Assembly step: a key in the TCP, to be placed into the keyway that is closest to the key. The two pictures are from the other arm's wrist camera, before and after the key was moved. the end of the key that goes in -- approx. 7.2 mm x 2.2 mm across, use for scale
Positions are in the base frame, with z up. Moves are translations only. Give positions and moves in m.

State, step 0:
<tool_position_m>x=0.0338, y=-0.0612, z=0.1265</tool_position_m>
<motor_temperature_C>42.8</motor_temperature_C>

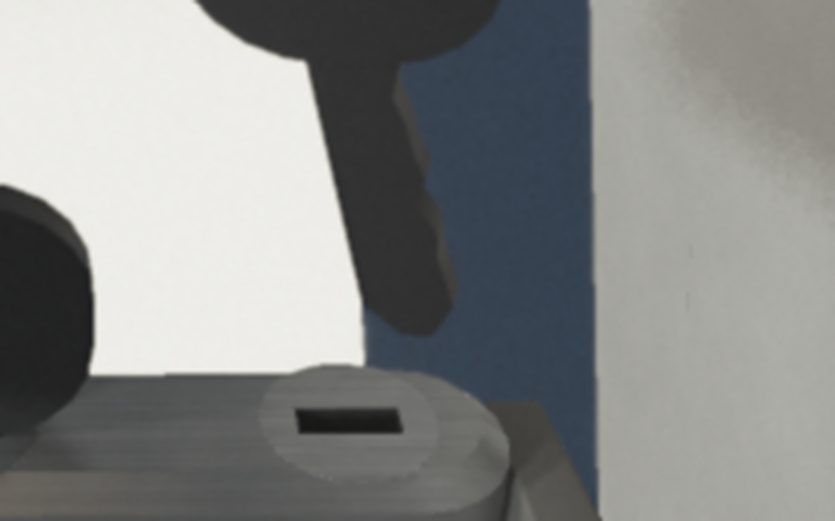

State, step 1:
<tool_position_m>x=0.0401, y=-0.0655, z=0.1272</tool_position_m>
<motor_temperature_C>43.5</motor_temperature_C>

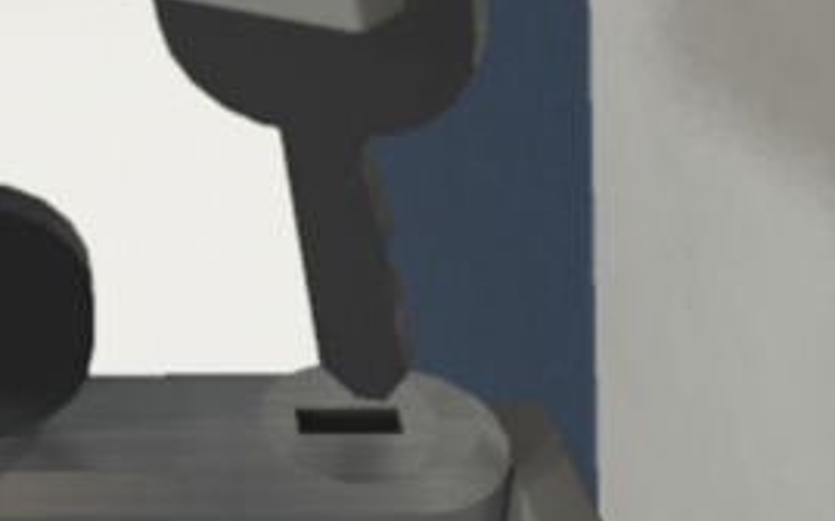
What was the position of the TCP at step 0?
x=0.0338, y=-0.0612, z=0.1265
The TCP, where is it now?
x=0.0401, y=-0.0655, z=0.1272
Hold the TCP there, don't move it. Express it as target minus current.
x=0.0000, y=0.0000, z=0.0000
